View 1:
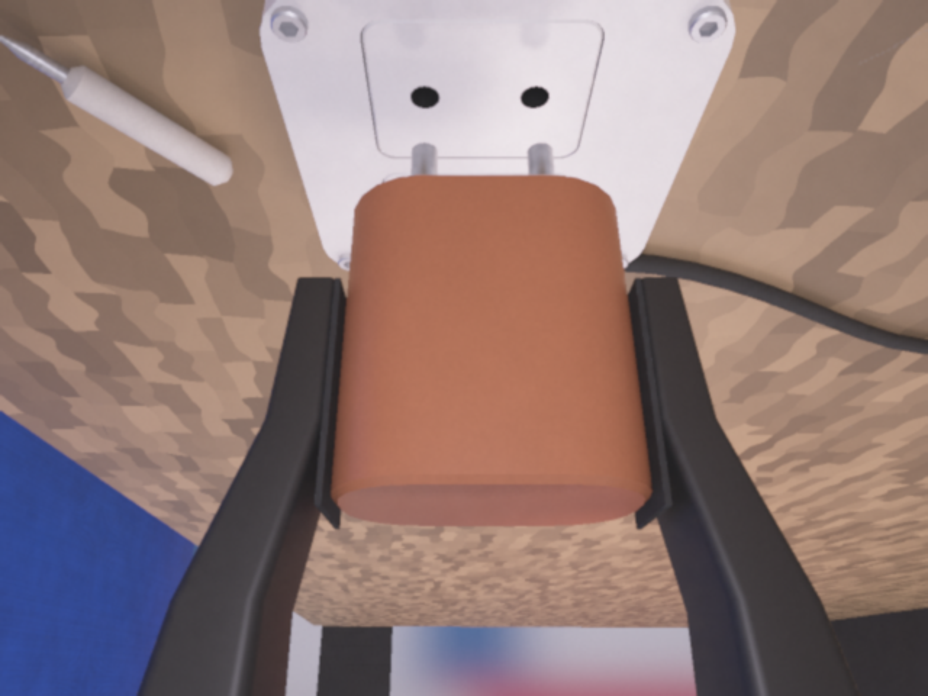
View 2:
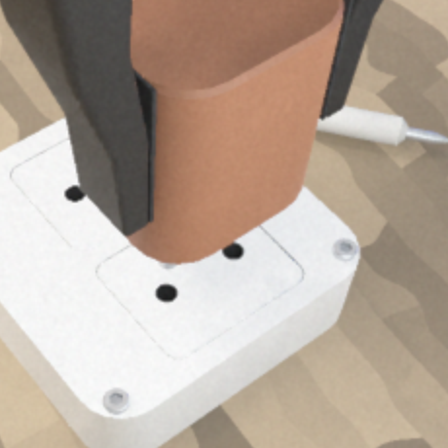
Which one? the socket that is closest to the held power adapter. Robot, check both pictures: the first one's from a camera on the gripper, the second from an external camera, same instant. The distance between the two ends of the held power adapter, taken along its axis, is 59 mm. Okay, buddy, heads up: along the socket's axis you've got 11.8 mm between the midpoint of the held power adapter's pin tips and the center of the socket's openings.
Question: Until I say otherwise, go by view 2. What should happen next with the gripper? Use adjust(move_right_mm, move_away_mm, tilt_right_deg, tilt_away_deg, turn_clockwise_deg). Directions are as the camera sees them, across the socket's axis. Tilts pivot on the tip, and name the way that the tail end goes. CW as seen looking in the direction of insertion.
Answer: adjust(0.1, 0.2, 0, 0, 0)
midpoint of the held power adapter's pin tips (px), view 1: [482, 149]
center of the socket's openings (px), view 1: [479, 97]
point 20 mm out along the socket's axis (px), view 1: [481, 189]
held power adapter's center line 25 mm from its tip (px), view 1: [485, 278]
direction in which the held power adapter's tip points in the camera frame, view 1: [0.00, -0.90, 0.44]
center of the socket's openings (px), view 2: [200, 271]
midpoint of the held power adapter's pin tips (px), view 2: [203, 240]
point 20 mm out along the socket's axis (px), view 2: [206, 215]
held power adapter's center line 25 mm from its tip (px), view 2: [211, 160]
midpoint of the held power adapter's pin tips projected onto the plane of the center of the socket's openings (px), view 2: [199, 272]
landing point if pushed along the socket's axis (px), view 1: [481, 97]
